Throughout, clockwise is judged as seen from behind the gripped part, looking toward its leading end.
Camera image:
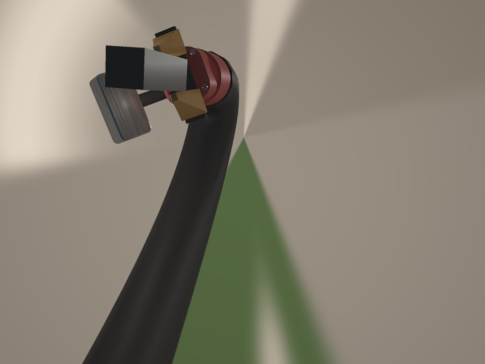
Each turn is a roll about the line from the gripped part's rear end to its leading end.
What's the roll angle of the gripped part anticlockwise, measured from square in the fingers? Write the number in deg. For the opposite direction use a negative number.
23
